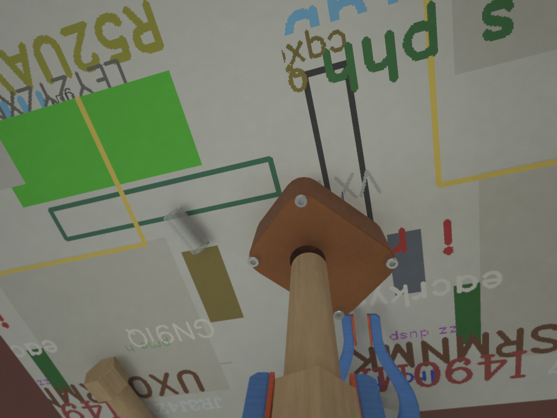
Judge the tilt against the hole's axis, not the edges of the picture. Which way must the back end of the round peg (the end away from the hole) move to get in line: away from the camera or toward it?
Away from the camera
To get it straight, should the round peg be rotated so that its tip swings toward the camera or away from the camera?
Toward the camera
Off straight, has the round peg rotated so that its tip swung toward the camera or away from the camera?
Away from the camera
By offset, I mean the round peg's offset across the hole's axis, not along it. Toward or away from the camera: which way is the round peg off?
Toward the camera
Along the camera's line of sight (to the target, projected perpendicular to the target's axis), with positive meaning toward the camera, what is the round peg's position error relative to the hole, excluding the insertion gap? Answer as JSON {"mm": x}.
{"mm": 2.2}
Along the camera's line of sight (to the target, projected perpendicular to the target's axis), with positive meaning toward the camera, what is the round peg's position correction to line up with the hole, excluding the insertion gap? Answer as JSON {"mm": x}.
{"mm": -2.2}
